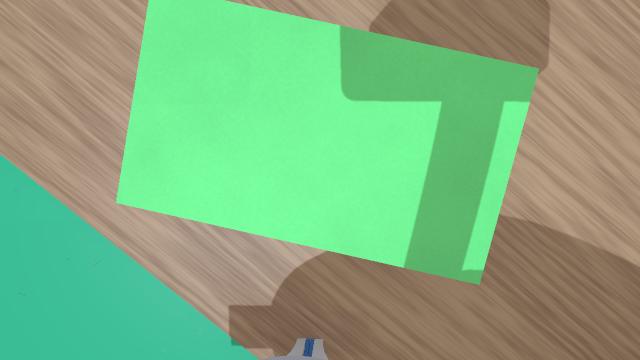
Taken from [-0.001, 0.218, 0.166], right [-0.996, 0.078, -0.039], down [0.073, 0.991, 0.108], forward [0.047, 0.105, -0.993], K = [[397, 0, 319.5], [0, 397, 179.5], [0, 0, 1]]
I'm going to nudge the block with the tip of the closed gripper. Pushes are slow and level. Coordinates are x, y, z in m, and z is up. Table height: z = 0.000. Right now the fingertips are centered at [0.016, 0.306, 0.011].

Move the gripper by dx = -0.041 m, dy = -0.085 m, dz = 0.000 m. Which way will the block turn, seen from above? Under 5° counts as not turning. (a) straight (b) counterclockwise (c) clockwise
b
